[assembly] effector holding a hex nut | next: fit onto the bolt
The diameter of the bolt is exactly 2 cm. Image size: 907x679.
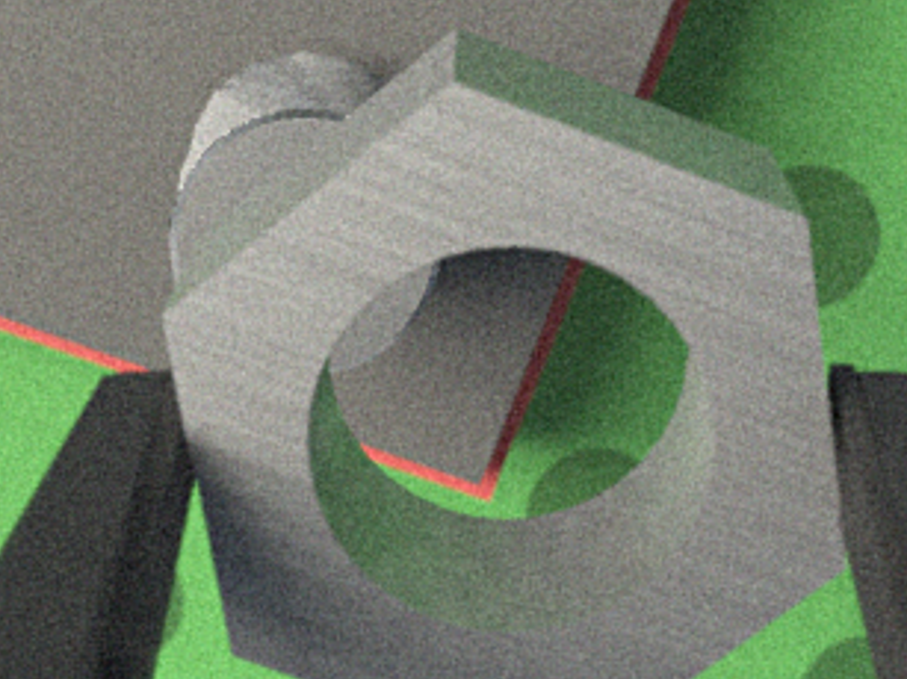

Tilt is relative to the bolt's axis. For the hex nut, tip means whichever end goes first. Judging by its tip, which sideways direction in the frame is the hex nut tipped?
Right

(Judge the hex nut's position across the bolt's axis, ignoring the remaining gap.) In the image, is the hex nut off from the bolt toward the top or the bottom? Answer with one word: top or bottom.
top

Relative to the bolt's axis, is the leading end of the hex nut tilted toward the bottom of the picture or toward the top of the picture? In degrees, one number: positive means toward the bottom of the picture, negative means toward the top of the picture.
-3

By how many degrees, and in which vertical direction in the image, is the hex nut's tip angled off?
3° up

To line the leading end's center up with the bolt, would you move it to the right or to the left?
left

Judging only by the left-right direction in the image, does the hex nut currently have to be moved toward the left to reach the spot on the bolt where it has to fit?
Yes

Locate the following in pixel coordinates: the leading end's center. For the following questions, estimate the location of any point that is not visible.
(508, 349)

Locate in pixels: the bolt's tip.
(306, 245)

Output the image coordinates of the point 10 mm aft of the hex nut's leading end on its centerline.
(509, 402)

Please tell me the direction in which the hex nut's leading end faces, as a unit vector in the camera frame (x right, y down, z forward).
[0.00, -0.33, 0.94]

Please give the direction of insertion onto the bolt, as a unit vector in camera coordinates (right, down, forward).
[-0.07, -0.27, 0.96]

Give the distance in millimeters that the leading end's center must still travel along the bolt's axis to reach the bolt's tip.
Unclear from nearly end-on: roughly 22 to 41 mm. A side view would settle it.

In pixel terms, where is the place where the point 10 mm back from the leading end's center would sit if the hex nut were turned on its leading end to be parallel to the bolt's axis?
(522, 392)

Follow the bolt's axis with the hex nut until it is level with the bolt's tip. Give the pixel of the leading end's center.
(468, 234)
